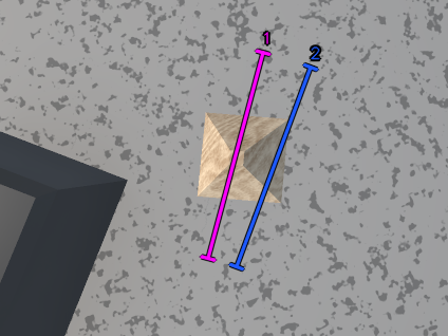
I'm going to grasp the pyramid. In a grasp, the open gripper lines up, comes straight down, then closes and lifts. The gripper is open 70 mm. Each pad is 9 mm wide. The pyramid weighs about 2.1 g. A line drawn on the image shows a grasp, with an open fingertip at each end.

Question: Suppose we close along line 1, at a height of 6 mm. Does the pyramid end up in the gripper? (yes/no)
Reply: no
